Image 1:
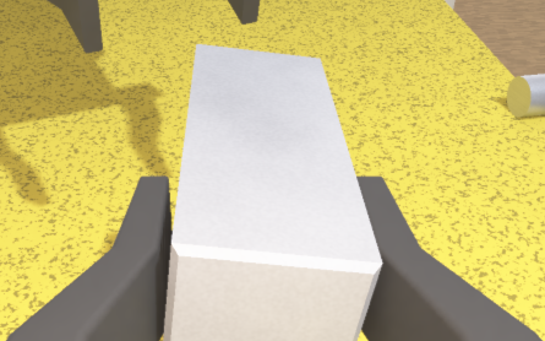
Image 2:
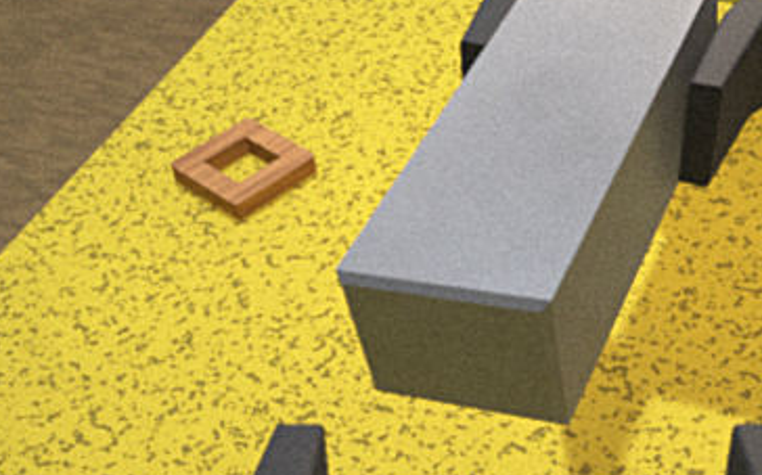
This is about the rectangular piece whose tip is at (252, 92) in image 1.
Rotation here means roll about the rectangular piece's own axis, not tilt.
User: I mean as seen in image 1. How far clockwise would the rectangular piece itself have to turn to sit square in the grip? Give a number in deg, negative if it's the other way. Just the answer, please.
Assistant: -6.9

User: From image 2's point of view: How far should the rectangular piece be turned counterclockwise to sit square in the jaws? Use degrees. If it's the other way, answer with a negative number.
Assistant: -6.9

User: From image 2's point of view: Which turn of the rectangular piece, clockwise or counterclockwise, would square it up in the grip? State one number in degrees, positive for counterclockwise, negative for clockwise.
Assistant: -6.9
